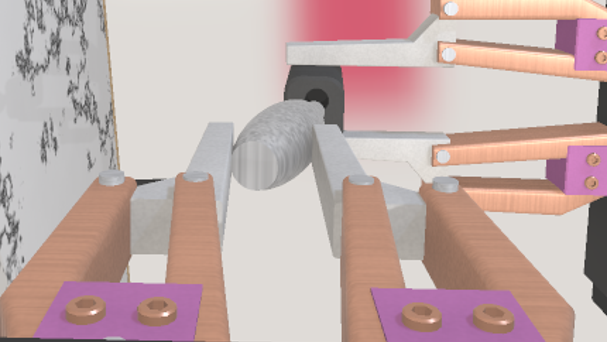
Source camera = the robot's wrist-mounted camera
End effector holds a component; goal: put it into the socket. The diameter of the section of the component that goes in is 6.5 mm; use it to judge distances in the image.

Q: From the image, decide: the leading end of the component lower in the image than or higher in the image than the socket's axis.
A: lower
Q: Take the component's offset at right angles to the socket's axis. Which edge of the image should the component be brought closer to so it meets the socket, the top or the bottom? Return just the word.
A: top
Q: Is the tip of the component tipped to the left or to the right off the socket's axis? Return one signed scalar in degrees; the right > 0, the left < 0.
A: +13
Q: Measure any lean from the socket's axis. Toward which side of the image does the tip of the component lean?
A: Right
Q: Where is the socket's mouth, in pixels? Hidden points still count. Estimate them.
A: (316, 100)
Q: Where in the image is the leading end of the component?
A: (314, 111)
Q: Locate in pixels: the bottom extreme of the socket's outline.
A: (316, 111)
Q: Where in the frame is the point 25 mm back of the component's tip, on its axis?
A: (292, 131)
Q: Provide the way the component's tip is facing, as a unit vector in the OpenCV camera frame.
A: [0.31, -0.12, 0.94]
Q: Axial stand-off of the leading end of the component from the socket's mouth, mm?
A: Unclear when looking along the axis: probably 0 to 17 mm. A look from the side would help.
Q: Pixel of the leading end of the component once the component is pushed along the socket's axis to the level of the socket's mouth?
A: (314, 108)
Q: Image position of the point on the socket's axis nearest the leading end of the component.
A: (316, 103)
